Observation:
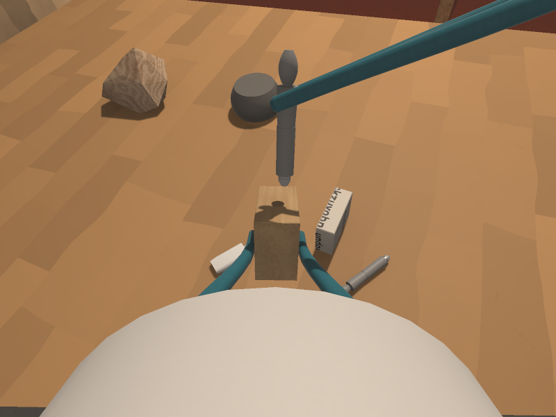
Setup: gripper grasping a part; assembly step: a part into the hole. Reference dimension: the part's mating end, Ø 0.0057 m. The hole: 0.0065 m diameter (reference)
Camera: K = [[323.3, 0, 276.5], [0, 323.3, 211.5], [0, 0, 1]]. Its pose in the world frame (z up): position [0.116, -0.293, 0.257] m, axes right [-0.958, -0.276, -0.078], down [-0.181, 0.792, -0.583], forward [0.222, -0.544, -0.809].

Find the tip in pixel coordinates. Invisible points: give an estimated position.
[284, 184]
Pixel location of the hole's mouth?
[277, 203]
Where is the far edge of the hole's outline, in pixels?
[277, 200]
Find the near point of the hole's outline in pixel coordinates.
[277, 206]
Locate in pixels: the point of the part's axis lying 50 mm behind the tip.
[288, 70]
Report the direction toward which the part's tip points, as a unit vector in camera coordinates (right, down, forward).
[-0.02, 0.87, 0.49]
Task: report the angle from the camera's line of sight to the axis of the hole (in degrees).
63°
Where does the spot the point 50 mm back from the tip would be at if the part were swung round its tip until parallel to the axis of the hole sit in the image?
[287, 70]
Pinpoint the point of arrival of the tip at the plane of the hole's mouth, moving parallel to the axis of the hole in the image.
[283, 206]
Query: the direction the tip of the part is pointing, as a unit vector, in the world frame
[-0.03, 0.43, -0.90]
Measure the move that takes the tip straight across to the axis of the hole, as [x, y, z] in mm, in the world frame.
[3.5, -1.4, -0.8]
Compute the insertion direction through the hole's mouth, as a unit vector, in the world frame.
[-0.04, 0.43, -0.90]
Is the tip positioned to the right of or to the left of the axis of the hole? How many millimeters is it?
right, 3 mm
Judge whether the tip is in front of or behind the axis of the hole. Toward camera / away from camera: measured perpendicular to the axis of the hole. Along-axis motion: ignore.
in front
